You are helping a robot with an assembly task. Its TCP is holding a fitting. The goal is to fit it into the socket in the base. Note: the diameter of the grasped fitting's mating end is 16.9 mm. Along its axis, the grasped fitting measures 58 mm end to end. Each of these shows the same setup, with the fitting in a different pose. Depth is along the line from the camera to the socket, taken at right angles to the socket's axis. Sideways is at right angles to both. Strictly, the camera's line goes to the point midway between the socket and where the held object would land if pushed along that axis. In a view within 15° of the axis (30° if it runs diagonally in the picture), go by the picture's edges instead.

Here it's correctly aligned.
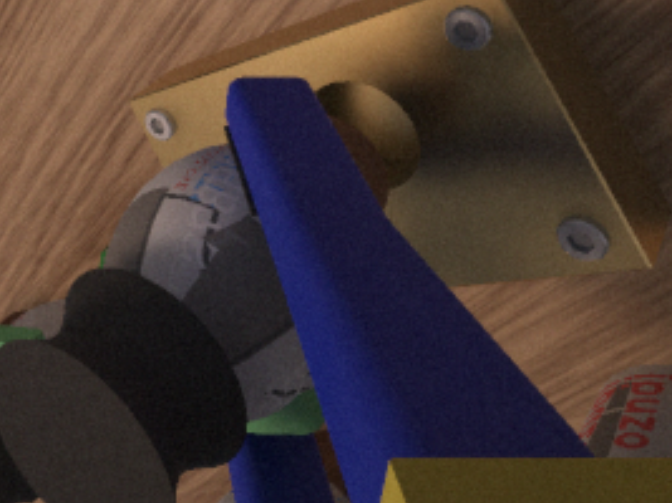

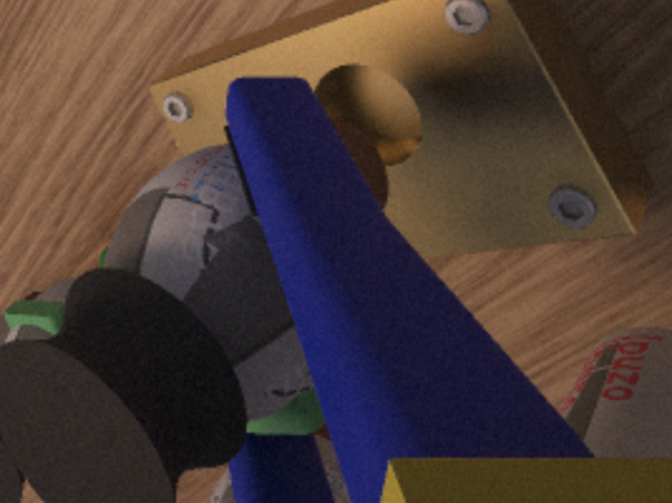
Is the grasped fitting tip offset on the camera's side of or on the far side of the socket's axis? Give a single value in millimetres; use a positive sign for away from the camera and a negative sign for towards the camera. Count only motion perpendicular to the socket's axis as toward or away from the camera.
-4
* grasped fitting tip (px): (333, 164)

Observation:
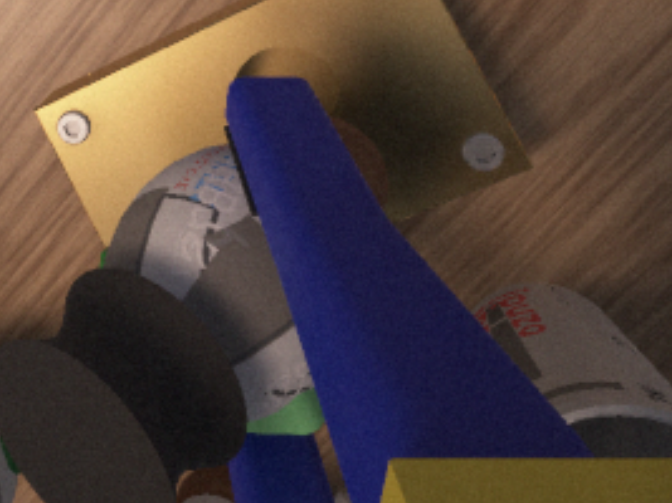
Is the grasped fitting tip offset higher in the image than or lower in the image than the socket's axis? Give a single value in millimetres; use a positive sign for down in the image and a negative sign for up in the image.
4
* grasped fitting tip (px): (333, 164)

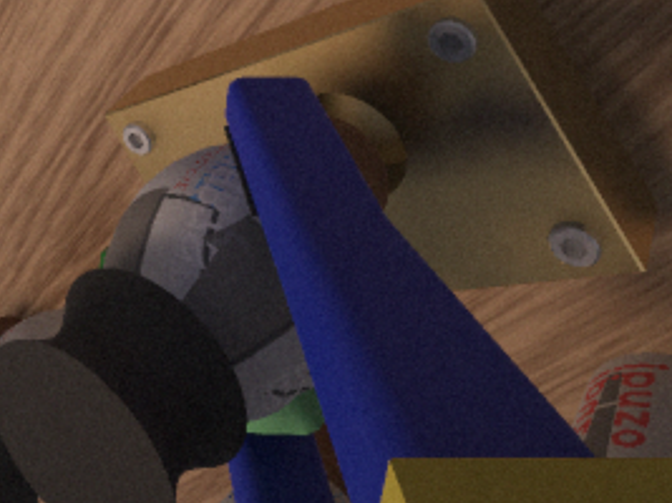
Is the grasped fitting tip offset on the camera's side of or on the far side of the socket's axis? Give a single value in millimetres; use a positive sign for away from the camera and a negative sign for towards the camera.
0
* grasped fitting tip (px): (333, 164)
